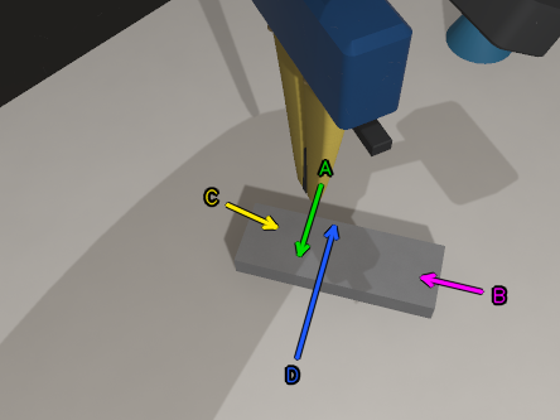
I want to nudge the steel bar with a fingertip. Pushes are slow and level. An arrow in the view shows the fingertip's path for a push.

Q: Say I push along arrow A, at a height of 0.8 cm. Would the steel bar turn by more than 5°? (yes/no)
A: yes
